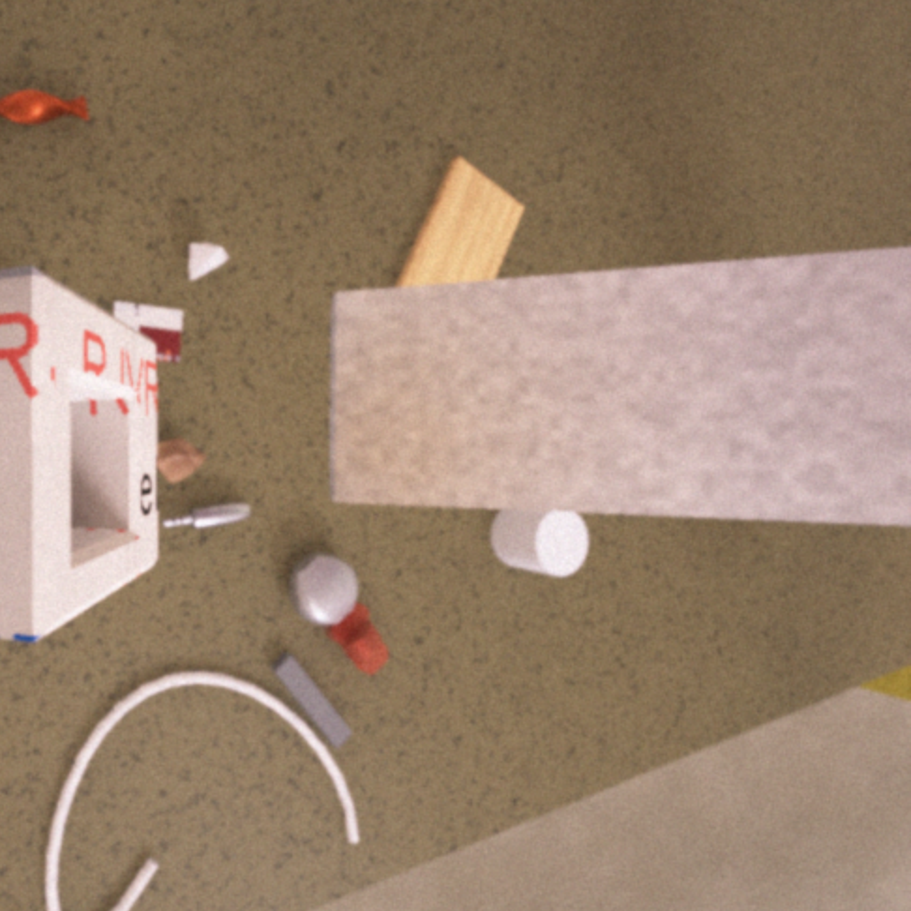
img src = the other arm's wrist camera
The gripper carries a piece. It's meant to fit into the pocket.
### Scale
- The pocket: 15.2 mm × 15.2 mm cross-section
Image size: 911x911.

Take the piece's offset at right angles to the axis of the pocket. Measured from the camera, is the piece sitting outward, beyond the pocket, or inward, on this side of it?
Inward

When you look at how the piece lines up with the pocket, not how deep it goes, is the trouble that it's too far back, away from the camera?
No

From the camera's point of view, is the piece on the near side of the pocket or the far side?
The near side.

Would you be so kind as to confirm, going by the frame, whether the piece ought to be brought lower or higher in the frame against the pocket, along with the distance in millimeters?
Lower, 5 mm

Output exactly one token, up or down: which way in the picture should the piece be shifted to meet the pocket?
down
